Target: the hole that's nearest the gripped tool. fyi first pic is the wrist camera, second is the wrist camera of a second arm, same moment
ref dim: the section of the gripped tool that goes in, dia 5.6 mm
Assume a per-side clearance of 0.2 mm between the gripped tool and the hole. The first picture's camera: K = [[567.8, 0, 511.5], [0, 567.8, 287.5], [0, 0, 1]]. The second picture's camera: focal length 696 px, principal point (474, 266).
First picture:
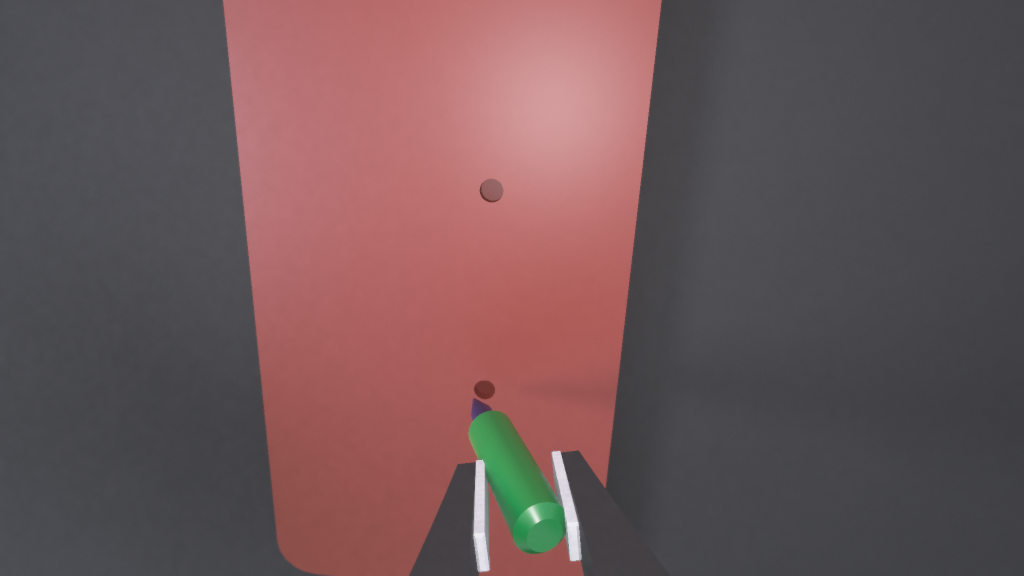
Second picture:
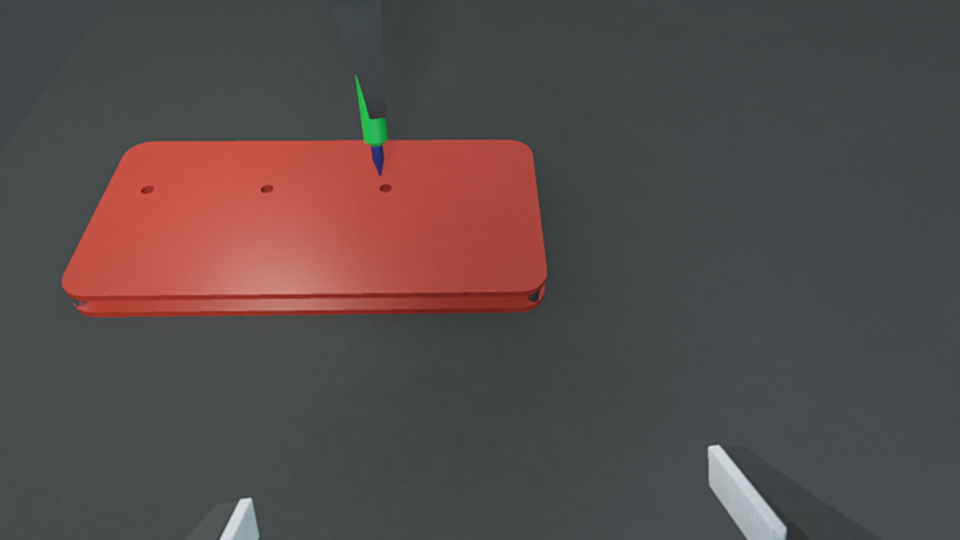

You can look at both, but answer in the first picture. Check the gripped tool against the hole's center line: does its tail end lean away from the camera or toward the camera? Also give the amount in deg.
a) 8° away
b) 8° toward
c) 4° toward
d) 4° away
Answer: b
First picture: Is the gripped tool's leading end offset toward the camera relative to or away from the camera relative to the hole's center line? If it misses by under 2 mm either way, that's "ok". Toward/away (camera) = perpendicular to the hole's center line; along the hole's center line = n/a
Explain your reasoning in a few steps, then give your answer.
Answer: The first picture: tip at (474, 399), hole at (484, 389)
The second picture: tip at (380, 176), hole at (385, 188)
Let g be the gap along the axis, d the offset away from the first picture's camera, and s the offset to the right in the first picture
s ≈ -2.1 mm
In the first picture it looks 3.2 mm out along the axis: 0.48 g + 0.88 d + 0.01 s = 3.2
In the second picture it looks 5.7 mm out along the axis: 0.76 g - 0.22 d + 0.62 s = 5.7
Solving: g = 8.9 mm, d = -1.2 mm
Final answer: ok
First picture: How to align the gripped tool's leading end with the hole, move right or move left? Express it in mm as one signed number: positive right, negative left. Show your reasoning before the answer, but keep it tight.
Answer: Tip at (474, 399), hole at (484, 389)
Gap along the axis ≈ 8.9 mm
Pushed straight in, it lands at (478, 384)
Its miss has a component of 7.3 px left
Scale that way ≈ 3.52 px/mm
Offset = 7.3 / 3.52 = 2.1 mm
Final answer: 2.1
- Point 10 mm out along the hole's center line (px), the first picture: (480, 407)
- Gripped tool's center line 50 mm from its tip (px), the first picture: (534, 515)
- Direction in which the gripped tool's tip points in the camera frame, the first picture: [-0.29, -0.25, 0.92]
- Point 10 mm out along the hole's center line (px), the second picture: (384, 172)
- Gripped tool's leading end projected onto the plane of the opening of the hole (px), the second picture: (382, 190)
